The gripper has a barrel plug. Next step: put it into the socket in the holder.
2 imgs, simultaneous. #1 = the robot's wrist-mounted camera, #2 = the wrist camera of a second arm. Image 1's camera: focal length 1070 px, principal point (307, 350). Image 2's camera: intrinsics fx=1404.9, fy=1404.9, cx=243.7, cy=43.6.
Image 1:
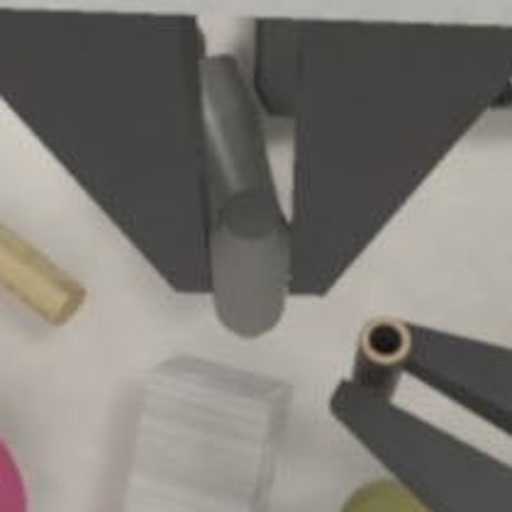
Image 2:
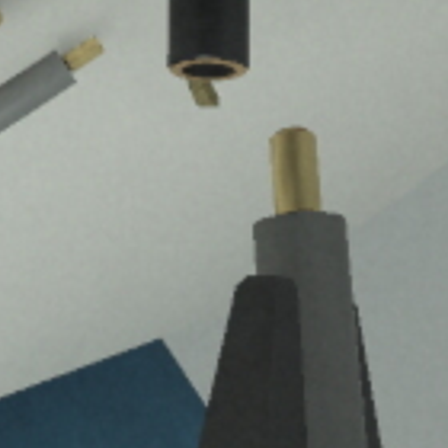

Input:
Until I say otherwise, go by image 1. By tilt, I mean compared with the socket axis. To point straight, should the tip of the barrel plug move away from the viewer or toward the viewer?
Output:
toward
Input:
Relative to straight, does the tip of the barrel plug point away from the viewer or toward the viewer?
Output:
away
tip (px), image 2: (292, 131)
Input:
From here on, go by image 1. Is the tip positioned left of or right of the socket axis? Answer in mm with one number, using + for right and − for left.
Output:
-22
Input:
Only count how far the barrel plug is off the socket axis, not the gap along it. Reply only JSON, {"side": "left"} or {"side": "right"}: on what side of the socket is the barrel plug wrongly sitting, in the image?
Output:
{"side": "left"}
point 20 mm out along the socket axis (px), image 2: (206, 262)
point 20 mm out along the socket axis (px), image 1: (399, 288)
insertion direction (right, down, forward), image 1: [-0.04, 0.37, 0.93]
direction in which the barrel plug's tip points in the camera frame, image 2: [-0.06, -0.93, 0.35]
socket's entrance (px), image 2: (208, 70)
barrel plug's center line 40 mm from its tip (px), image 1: (250, 226)
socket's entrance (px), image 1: (385, 339)
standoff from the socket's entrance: 2 mm
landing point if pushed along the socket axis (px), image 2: (292, 118)
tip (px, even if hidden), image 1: (249, 325)
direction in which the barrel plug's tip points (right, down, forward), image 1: [-0.06, 0.29, 0.96]
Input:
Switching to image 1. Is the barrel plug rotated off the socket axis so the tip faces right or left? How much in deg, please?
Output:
left, 1.8 degrees
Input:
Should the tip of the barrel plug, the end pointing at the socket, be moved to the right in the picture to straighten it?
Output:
Yes
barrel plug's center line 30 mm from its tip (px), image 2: (312, 391)
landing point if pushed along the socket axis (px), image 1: (249, 329)
